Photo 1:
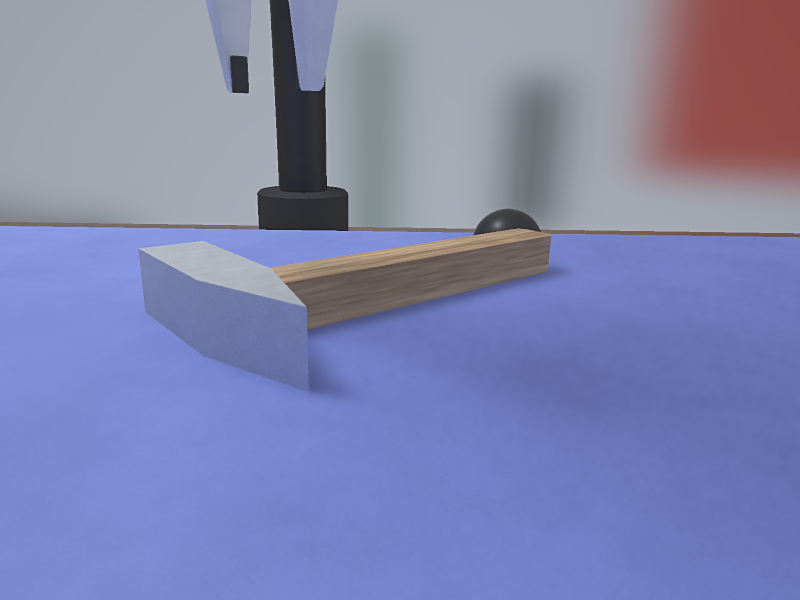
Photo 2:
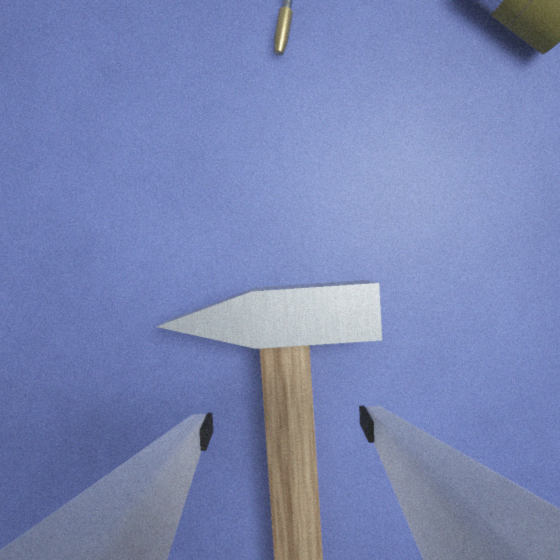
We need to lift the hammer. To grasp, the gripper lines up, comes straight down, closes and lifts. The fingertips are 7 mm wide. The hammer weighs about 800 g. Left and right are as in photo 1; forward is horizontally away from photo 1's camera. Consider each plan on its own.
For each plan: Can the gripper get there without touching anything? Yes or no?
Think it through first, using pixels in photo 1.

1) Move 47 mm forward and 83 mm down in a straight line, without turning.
Path of the gripper's tip: (270, 91) to (295, 263)
Height above the table: 101 mm to 17 mm
After 89 mm, a finger hits the hammer at (317, 265).
Answer: No

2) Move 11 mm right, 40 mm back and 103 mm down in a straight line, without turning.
Path of the gripper's tip: (270, 91) to (288, 366)
Height above the table: 101 mm to -3 mm
After 76 mm, a finger hits the hammer at (243, 262).
Answer: No
